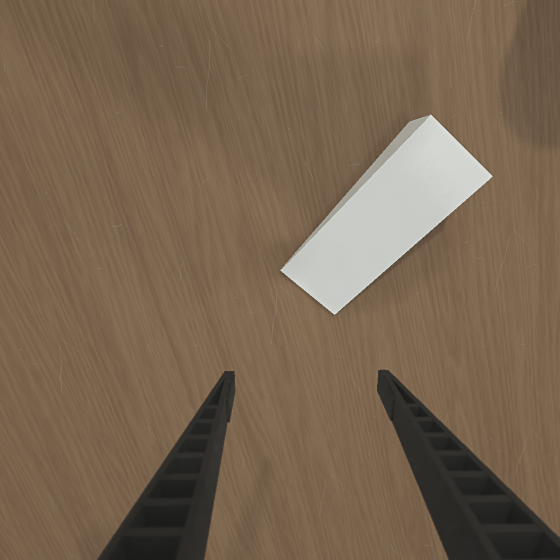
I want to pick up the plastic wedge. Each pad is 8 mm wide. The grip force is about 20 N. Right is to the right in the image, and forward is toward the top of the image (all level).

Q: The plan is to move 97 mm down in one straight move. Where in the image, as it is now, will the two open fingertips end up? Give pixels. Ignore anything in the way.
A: (251, 293) and (336, 293)

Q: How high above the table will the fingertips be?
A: 29 mm

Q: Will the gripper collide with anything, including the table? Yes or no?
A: No
